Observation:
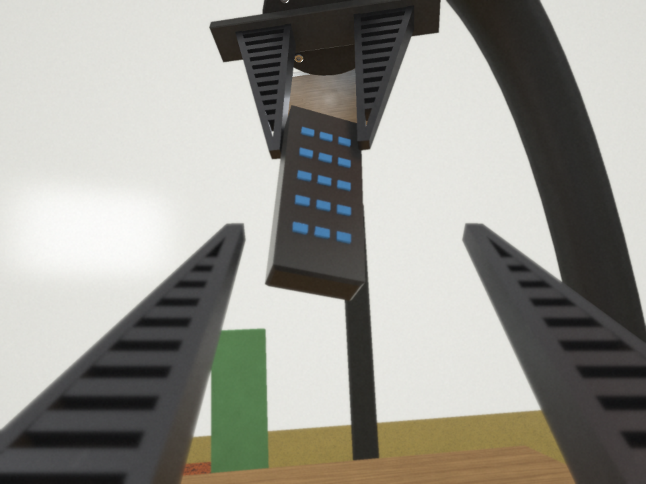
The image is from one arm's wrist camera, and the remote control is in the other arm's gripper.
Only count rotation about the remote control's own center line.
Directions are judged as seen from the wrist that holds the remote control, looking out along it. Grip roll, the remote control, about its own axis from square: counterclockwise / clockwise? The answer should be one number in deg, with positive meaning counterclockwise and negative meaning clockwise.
27
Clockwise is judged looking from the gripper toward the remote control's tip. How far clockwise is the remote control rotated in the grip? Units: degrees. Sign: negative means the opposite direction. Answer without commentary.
-27
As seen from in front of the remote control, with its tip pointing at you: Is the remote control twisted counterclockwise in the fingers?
No
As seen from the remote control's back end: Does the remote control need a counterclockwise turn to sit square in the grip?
No
